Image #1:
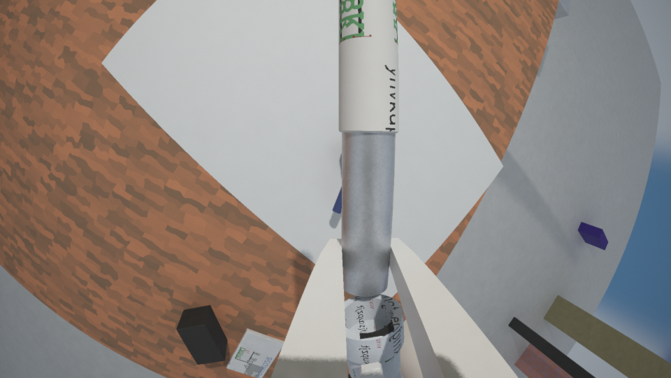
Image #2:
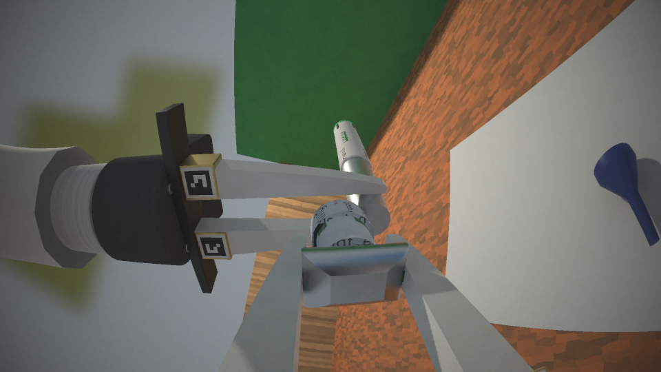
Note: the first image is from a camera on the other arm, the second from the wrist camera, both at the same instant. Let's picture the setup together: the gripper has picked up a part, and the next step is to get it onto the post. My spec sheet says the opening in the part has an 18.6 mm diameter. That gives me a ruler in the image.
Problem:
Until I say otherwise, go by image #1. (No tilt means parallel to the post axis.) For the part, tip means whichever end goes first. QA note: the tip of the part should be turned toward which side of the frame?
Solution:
Right

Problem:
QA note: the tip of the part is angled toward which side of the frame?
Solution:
Left

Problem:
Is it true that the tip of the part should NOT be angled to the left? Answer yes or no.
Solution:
yes

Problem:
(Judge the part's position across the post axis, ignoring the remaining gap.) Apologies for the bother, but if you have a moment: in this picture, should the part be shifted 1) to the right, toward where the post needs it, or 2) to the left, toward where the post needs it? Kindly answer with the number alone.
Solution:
2

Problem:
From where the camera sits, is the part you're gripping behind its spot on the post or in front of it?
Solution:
In front

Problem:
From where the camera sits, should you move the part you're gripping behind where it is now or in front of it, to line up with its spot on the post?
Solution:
Behind

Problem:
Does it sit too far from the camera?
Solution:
No.

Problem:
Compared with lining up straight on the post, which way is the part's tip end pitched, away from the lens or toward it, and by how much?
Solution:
Toward the lens, 5°

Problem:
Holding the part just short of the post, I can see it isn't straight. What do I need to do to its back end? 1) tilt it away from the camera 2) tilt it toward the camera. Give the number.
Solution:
2

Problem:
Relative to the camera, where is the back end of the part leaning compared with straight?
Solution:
Away from the camera
